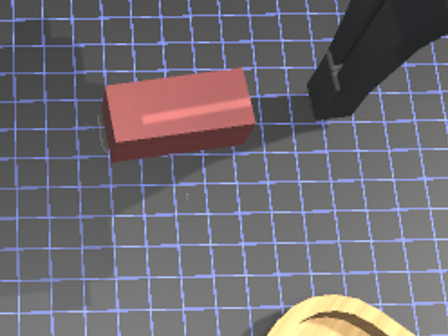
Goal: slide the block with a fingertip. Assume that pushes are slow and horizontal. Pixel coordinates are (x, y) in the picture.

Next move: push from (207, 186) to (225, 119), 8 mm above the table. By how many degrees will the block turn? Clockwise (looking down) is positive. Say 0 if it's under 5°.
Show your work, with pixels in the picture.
In the picture, it goes mostly up.
The center of mass is at (176, 115).
The push's line passes right of the center of mass.
Pushing up, right of the center of mass, turns it counterclockwise.
Answer: -32
